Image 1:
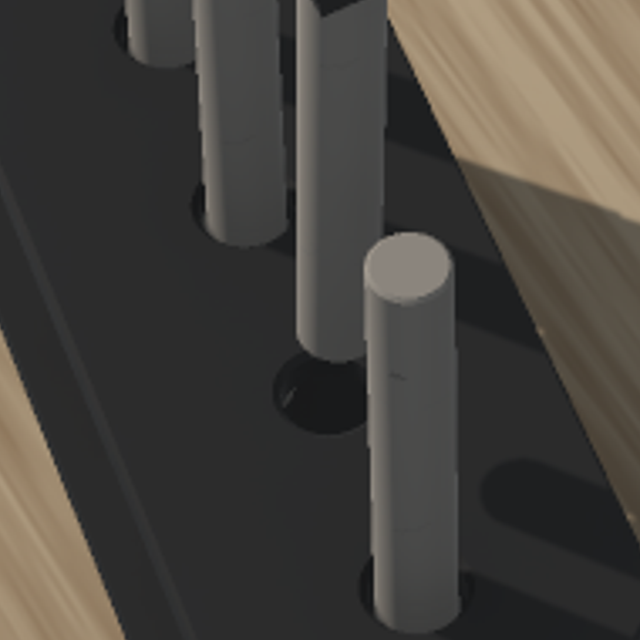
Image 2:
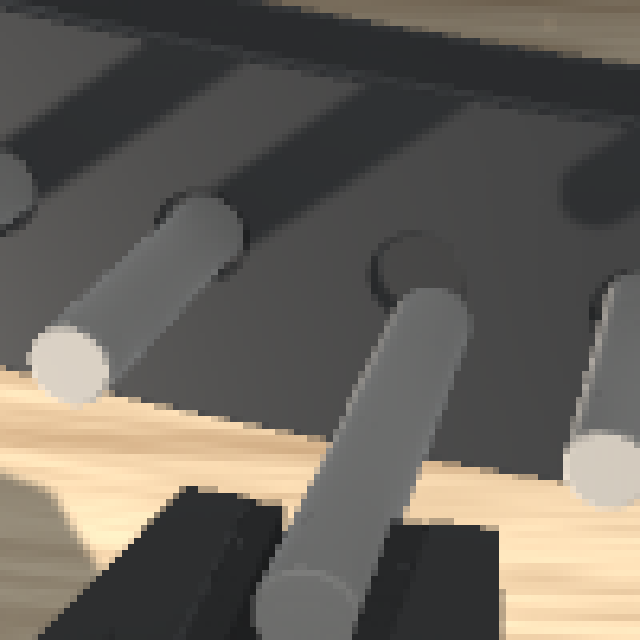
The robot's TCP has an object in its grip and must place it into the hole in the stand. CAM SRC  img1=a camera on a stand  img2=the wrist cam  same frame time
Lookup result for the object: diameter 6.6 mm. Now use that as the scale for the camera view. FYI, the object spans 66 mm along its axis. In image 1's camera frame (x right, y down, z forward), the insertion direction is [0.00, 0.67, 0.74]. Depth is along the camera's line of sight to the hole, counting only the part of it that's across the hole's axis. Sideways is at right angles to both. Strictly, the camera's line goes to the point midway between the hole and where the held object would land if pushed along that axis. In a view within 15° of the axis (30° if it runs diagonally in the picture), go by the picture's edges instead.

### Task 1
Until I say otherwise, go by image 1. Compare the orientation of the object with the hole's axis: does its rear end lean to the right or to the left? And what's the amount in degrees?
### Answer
2 deg right

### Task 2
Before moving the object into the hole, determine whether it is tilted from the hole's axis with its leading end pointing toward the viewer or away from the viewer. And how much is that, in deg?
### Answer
1 deg away

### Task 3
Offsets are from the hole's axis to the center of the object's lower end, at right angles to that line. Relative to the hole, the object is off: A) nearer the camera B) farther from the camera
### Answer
A

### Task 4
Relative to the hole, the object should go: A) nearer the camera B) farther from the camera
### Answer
B

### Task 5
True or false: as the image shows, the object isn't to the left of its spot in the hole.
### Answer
True

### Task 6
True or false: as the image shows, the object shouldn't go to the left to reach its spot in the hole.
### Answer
False
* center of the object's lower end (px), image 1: [338, 330]
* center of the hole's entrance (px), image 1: [329, 390]
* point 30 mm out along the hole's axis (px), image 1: [319, 157]
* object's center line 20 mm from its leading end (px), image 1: [340, 175]
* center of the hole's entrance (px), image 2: [417, 278]
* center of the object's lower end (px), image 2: [432, 321]
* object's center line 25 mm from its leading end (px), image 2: [395, 409]
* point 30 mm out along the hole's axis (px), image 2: [360, 378]
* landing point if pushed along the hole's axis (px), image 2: [451, 284]
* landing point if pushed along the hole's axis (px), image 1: [341, 420]

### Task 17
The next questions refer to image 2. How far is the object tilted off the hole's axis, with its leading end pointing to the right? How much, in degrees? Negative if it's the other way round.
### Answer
-1
